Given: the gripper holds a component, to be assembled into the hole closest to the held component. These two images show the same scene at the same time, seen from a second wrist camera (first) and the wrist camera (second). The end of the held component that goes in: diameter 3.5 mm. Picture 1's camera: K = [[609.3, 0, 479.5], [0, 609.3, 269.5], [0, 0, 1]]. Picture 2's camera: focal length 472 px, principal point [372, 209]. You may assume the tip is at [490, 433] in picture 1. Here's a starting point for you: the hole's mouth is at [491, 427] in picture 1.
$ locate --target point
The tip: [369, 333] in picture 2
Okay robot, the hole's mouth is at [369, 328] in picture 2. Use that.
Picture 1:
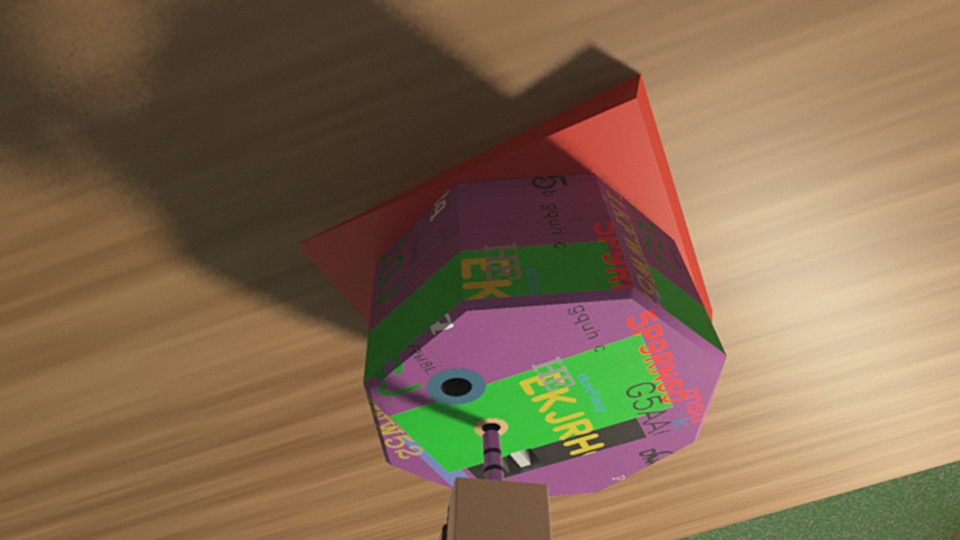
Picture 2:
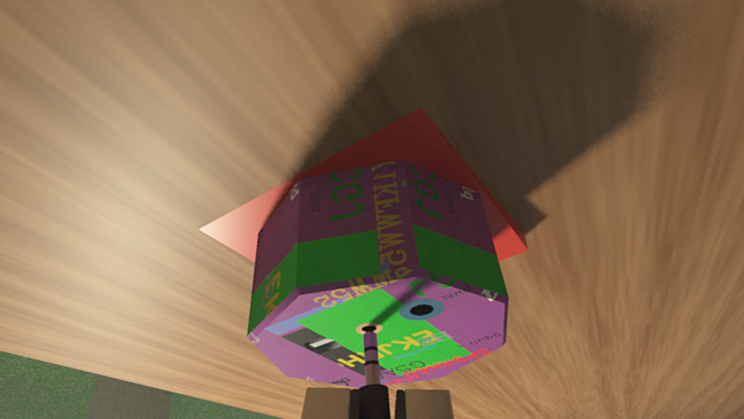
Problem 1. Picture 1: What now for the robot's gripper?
It's lined up and straight, so push it straight in.
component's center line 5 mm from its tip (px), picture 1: [492, 456]
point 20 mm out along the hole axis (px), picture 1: [499, 526]
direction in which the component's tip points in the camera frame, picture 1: [-0.05, -0.68, 0.73]
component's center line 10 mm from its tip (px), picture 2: [372, 372]
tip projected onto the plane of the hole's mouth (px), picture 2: [369, 328]
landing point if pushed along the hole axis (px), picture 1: [490, 427]
